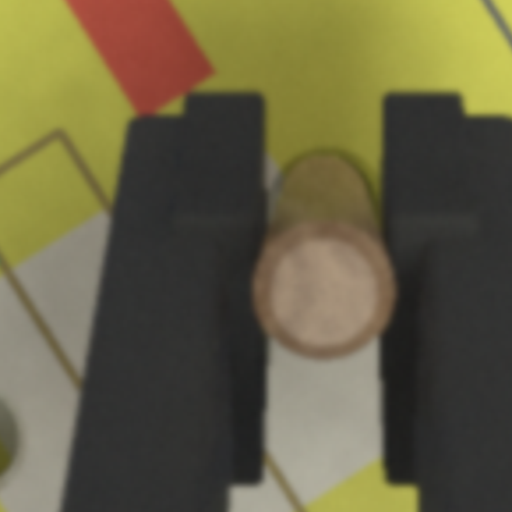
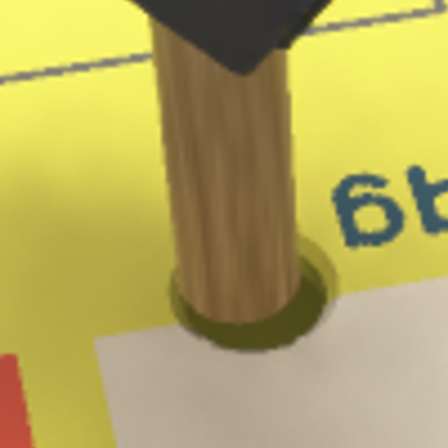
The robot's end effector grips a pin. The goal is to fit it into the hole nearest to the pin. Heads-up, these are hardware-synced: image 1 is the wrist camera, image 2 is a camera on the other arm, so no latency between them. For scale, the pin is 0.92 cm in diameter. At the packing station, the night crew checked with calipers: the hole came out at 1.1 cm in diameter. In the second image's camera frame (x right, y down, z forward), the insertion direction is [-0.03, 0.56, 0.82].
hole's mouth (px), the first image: (327, 207)
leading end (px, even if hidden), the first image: (323, 198)
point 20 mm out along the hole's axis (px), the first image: (333, 220)
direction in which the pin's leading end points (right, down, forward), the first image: [0.00, 0.00, 1.00]
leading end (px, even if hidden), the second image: (239, 285)
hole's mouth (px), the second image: (254, 288)
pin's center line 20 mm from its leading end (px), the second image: (224, 101)
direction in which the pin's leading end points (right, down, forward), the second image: [-0.04, 0.53, 0.84]
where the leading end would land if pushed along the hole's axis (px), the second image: (239, 288)
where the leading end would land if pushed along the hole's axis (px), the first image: (323, 198)
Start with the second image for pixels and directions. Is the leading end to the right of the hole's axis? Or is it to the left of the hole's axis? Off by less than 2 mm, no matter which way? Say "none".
none
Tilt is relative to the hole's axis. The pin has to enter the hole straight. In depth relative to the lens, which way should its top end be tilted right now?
Away from the lens
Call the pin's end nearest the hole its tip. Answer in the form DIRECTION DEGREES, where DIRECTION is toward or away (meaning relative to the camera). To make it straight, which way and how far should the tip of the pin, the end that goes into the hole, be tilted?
toward 2
